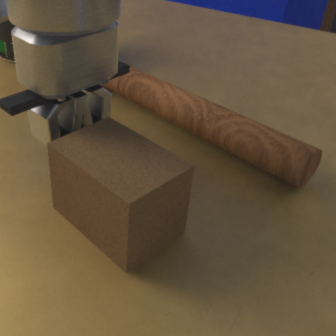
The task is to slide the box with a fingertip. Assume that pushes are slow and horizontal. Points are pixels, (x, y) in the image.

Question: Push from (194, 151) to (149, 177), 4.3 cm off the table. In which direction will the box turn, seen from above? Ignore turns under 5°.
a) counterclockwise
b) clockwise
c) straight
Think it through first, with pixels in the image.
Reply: In the image, it goes mostly left.
The center of mass is at (116, 188). Projected to the push's height, it's at (117, 162).
The push's line passes below the center of mass.
Pushing left, below the center of mass, turns it clockwise.
Answer: b
